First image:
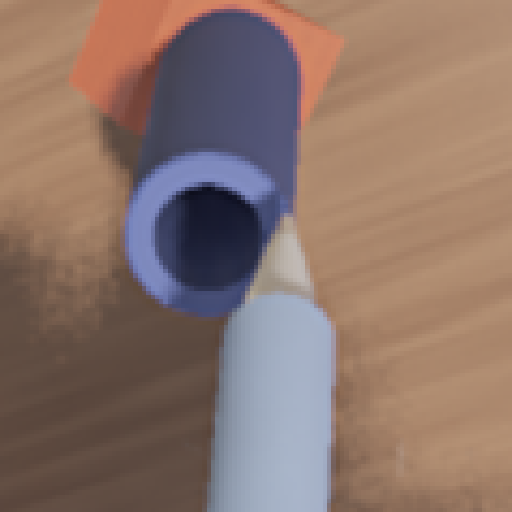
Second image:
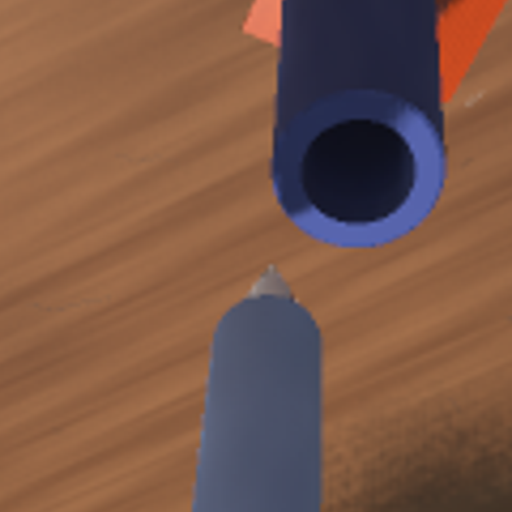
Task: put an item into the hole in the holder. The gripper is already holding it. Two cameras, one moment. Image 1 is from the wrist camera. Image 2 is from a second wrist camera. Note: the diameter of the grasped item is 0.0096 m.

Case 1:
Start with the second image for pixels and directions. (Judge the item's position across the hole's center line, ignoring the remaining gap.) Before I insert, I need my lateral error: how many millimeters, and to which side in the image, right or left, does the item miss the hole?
8 mm, left

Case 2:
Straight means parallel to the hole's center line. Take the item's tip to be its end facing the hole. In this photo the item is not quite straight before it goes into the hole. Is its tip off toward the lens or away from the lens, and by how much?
Away from the lens, 9°

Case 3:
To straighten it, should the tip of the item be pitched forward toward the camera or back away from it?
The tip should be pitched forward toward the camera.

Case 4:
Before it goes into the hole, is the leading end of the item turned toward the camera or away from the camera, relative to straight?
away

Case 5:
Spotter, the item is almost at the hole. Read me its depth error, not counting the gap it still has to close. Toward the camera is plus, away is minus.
-6 mm
